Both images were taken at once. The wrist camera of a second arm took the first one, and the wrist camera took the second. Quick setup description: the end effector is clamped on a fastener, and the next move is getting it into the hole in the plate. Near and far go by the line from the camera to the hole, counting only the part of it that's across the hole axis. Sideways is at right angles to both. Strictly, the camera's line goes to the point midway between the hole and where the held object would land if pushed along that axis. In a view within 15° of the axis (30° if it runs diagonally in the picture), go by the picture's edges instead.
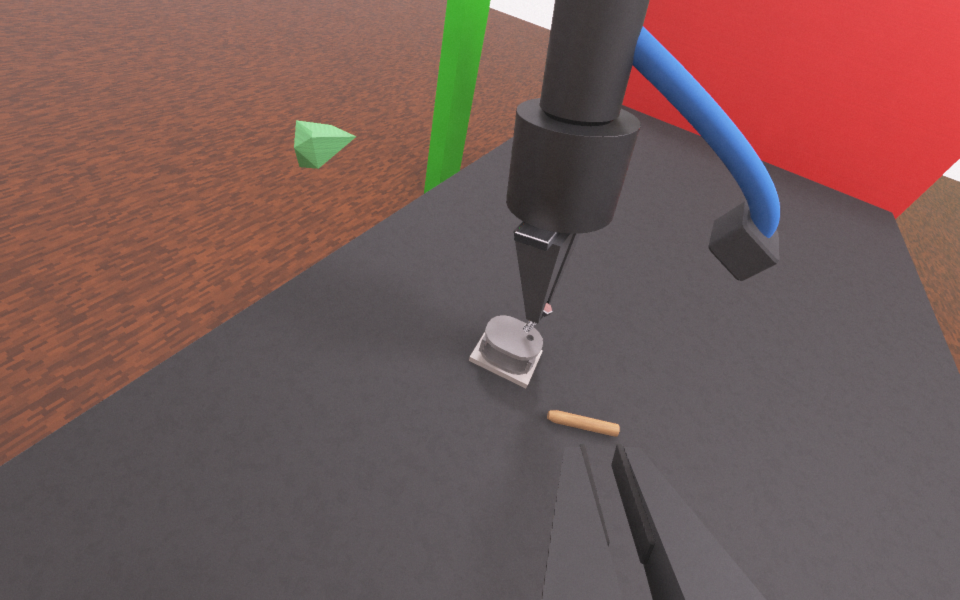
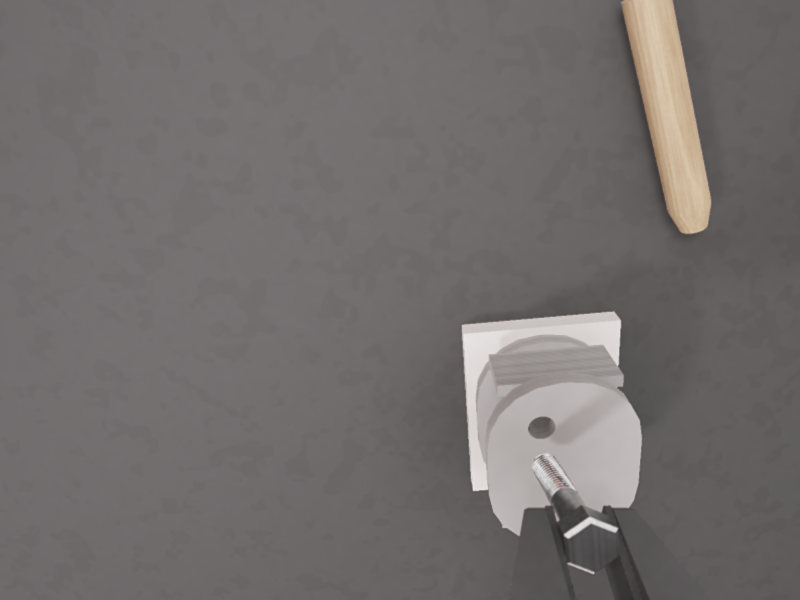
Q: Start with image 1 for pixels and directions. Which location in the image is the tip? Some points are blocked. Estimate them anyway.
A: (526, 329)

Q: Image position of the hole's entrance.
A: (530, 337)

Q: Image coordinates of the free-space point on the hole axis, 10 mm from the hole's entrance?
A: (533, 329)

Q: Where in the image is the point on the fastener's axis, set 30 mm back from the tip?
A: (544, 309)

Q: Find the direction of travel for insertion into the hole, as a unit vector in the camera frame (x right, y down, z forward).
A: [-0.20, 0.69, 0.70]

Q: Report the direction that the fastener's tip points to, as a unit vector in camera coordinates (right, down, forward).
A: [-0.39, 0.55, 0.74]

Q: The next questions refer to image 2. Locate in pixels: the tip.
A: (544, 464)

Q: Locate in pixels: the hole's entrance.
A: (541, 427)

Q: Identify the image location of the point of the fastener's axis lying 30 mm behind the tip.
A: (587, 539)

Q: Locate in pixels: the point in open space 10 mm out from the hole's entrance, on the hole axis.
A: (551, 455)

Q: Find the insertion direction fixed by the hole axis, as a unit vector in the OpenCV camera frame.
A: [-0.01, -0.40, 0.92]

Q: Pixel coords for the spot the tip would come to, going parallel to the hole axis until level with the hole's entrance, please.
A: (539, 448)

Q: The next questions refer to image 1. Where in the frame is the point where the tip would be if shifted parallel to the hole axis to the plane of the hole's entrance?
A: (524, 334)

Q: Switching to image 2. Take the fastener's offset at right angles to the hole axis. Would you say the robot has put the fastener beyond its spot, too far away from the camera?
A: Yes

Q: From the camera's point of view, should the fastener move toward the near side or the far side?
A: Toward the near side.

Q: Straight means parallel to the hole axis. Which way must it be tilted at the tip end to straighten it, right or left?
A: right

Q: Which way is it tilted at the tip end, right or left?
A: left

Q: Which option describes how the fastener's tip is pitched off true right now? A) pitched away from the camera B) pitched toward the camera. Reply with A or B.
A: A

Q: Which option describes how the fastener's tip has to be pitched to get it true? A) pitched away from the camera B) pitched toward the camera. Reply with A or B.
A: B
